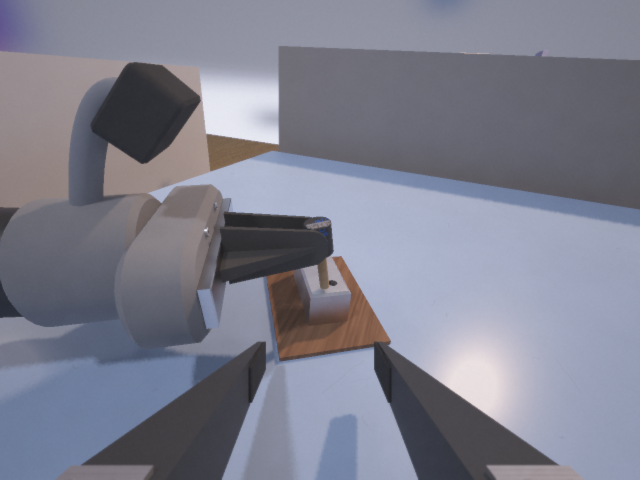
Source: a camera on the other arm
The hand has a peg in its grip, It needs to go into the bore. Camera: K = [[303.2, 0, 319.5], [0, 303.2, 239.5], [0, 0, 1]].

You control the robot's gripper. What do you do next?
Swing the peg's rear end 9° right and 2° away from the camera, pivoting on its tip. Move the peg 5.1 mm right and 8.8 mm away from the camera. Then push it straight in.
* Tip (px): x=324, y=286
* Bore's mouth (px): x=332, y=283
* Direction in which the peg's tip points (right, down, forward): [0.10, 0.86, 0.49]
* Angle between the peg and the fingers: 84°
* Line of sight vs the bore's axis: 54°
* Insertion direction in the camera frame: [-0.06, 0.88, 0.47]
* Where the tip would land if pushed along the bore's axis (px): x=324, y=289
